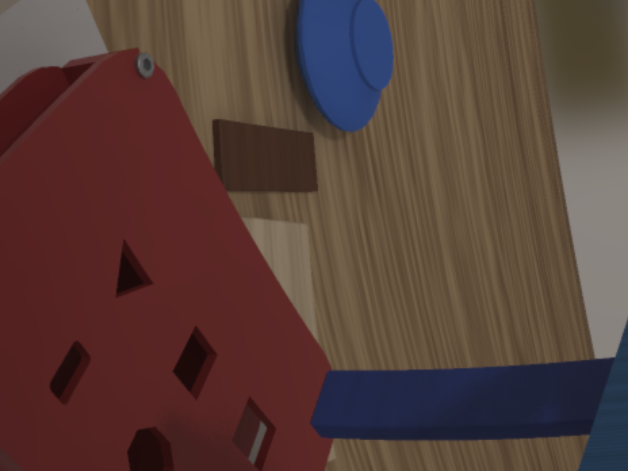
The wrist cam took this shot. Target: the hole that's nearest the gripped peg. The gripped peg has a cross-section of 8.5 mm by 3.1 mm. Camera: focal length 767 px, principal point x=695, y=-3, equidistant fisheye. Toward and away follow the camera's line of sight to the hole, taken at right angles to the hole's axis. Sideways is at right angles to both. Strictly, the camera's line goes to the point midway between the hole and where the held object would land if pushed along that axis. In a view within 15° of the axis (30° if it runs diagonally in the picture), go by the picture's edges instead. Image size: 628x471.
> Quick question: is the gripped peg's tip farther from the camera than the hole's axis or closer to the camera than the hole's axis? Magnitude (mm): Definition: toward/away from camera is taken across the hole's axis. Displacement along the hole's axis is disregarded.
farther, 2 mm
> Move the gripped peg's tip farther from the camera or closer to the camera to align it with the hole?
closer
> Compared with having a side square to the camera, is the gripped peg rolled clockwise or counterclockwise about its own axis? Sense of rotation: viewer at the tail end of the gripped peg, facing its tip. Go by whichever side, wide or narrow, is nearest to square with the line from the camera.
clockwise
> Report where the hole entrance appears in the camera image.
x=71, y=372
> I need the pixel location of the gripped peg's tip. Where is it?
x=321, y=403
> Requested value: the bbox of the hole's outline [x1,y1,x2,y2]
[48, 338, 93, 407]
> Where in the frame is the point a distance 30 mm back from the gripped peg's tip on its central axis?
x=562, y=398
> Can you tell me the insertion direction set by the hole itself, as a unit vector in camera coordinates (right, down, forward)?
[-0.99, 0.15, 0.01]
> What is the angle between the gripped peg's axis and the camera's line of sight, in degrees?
59°
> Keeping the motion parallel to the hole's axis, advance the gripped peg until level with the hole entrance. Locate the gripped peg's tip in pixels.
x=80, y=381
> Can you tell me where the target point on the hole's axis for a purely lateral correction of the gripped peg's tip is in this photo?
x=313, y=393
